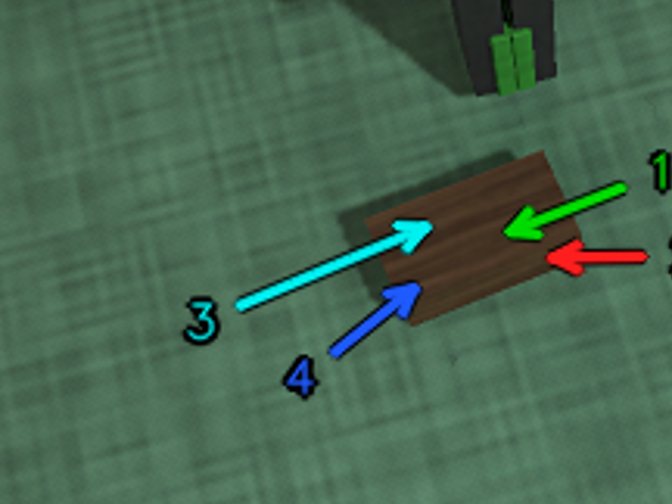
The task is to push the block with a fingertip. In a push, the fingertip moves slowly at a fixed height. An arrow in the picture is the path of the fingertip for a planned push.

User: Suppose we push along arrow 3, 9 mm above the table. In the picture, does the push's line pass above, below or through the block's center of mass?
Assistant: Above it

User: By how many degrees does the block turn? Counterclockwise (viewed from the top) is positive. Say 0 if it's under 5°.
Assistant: -7
